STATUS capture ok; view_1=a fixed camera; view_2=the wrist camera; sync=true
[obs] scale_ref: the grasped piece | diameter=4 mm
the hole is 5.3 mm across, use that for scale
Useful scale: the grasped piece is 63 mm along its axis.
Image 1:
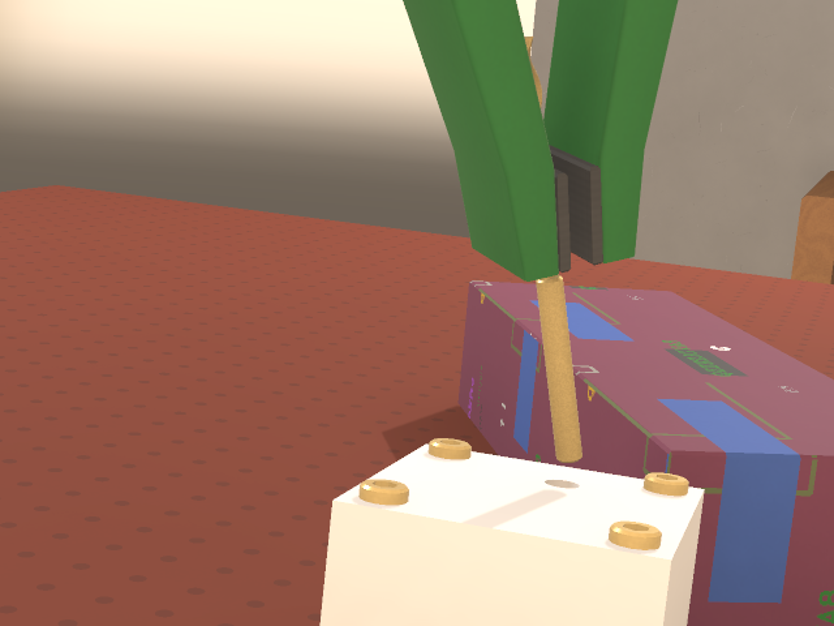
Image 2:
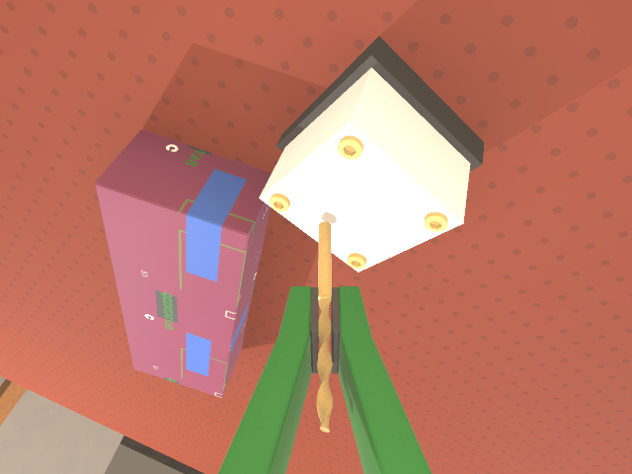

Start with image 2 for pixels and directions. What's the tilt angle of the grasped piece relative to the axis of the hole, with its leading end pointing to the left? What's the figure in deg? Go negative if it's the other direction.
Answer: 15

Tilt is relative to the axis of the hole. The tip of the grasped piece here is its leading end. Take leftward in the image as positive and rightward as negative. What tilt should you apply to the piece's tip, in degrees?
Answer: -15°

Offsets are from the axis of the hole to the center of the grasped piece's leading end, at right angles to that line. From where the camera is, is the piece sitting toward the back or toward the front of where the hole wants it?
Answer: front

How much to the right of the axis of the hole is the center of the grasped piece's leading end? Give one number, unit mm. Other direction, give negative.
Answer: -0.4

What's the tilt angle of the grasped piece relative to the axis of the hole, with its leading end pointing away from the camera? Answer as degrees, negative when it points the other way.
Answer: 6

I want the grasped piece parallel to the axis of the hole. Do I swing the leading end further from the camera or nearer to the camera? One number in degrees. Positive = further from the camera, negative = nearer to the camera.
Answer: -6
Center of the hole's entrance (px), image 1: (562, 483)
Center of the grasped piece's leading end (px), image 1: (569, 459)
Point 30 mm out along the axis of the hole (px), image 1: (585, 288)
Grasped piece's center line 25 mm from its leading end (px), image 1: (551, 300)
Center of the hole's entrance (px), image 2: (328, 218)
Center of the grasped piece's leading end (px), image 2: (324, 224)
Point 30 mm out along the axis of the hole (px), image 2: (300, 293)
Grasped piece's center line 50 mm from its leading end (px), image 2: (324, 373)
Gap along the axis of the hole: 4.1 mm
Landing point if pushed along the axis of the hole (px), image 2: (328, 215)
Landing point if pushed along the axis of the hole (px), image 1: (566, 485)
